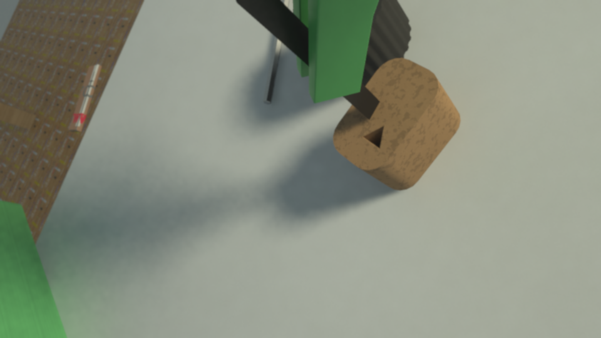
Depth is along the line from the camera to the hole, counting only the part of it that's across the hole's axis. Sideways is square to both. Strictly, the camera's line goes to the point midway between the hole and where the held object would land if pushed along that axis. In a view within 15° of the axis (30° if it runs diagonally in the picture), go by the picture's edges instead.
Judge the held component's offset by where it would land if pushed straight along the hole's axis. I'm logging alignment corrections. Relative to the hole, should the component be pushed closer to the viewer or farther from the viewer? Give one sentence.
It should be pushed closer to the viewer.
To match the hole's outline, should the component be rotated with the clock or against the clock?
against
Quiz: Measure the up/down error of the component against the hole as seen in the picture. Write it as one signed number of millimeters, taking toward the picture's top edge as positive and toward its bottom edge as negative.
+6.4 mm
